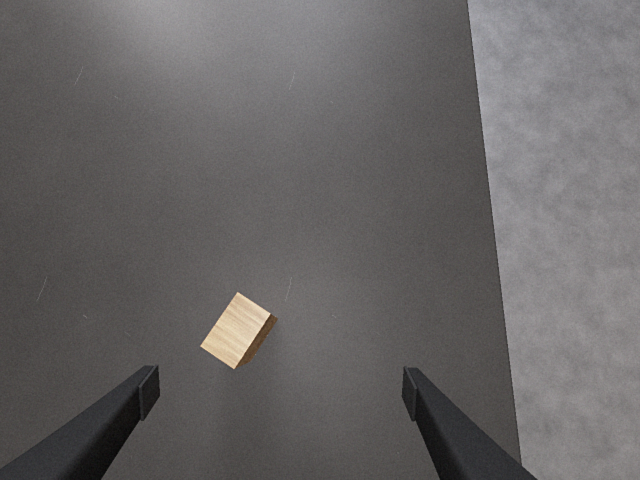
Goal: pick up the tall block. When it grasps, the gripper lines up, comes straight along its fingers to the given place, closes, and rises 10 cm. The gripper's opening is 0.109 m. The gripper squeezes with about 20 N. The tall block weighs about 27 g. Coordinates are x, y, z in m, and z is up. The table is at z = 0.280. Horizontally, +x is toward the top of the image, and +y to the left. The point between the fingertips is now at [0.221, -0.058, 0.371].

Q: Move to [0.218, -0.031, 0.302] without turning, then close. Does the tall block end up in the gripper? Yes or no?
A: No
